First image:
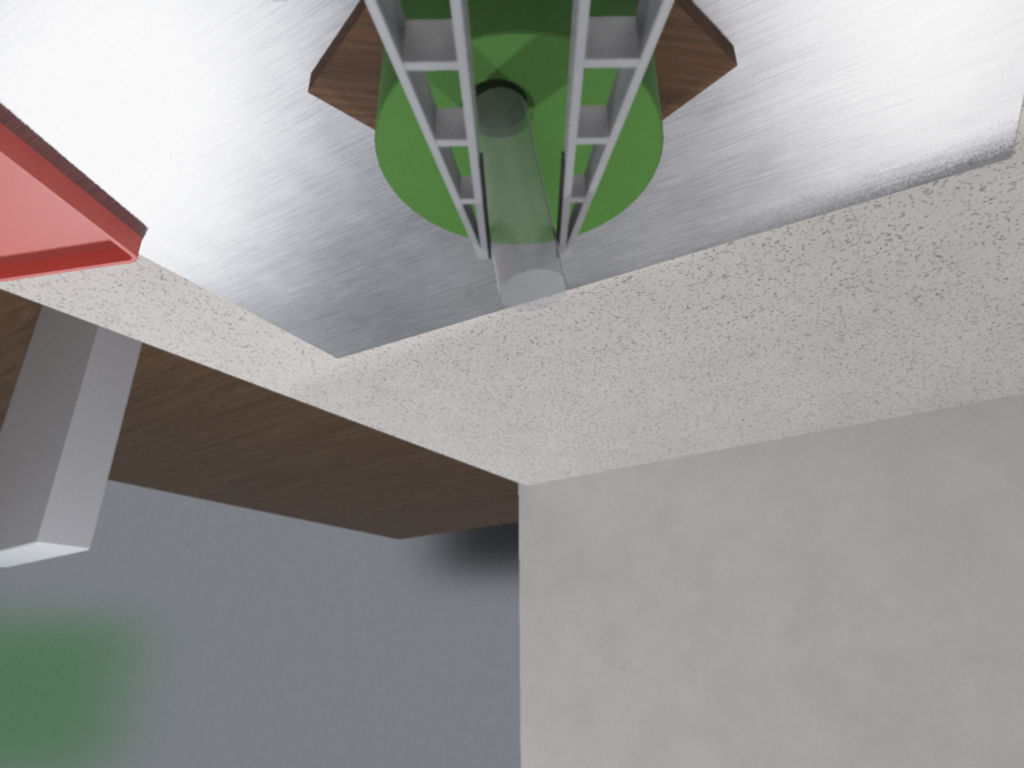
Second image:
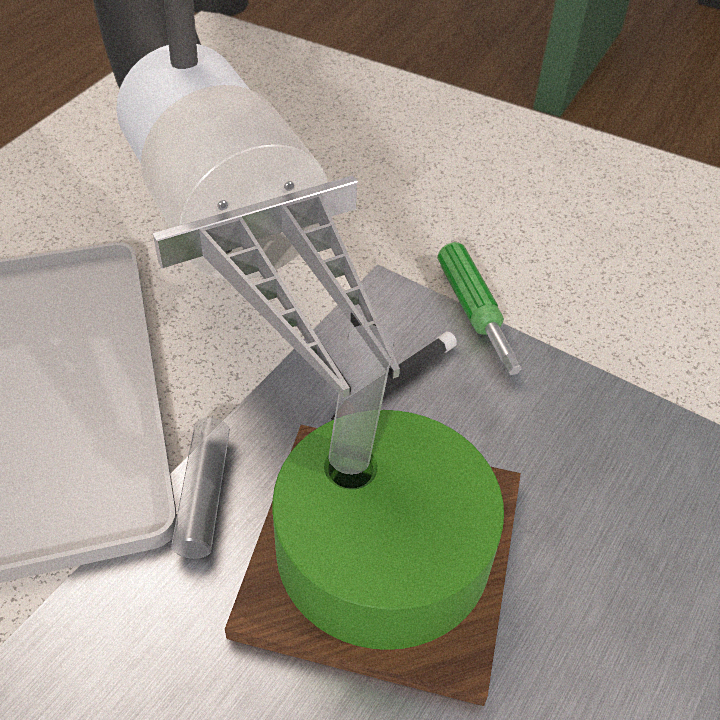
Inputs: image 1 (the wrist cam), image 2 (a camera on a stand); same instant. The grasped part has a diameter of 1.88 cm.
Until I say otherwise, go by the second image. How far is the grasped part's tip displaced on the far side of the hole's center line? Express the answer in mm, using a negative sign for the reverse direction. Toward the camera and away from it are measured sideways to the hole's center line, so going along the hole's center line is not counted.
1.8
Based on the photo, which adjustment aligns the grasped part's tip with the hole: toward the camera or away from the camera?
toward
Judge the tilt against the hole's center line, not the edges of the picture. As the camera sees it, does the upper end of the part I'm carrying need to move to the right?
No
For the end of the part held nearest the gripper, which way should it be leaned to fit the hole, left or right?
left
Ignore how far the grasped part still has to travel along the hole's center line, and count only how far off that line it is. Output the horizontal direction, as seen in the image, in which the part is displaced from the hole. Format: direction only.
left
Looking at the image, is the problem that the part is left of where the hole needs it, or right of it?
It's left of it.
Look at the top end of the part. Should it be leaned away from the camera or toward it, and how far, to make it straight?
Toward the camera, 7.3 degrees
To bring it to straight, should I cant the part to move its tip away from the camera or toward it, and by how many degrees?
Tip away from the camera, 7.3°
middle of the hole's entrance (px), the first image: (497, 109)
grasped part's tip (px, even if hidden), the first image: (497, 111)
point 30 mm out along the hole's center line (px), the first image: (497, 182)
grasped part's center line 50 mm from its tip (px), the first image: (521, 230)
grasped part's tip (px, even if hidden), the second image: (348, 459)
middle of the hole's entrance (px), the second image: (350, 466)
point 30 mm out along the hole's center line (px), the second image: (352, 426)
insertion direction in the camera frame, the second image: [-0.03, 0.66, 0.75]
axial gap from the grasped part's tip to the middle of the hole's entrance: 2.8 mm
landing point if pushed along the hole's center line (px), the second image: (348, 463)
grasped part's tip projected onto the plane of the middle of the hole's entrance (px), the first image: (497, 104)
